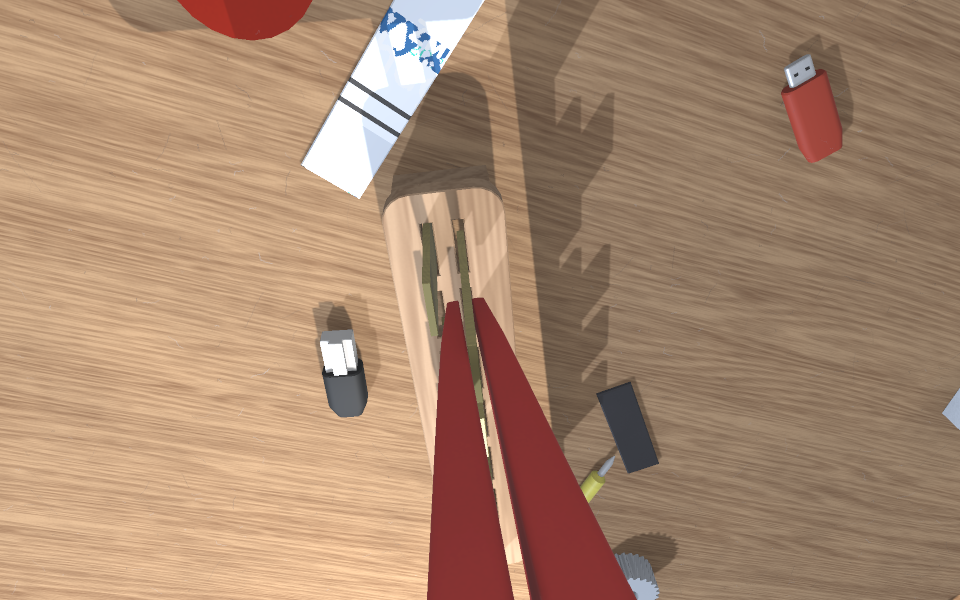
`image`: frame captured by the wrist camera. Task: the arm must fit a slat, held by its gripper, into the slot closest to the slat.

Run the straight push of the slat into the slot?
Yes. It's lined up and straight, so slide it straight in.

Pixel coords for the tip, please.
(462, 255)

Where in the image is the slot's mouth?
(460, 246)

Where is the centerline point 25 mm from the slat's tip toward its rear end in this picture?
(467, 298)

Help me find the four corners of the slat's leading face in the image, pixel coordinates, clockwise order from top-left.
(456, 230), (463, 229), (469, 278), (462, 279)

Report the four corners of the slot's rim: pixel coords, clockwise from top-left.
(451, 220), (463, 219), (469, 271), (458, 272)

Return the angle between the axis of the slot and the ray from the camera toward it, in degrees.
27

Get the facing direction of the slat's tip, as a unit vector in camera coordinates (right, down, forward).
[-0.07, -0.53, 0.84]

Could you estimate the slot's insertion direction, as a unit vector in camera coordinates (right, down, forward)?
[-0.07, -0.53, 0.84]

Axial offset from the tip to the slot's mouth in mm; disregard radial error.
6.1 mm

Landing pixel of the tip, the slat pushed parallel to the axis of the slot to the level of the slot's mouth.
(461, 246)
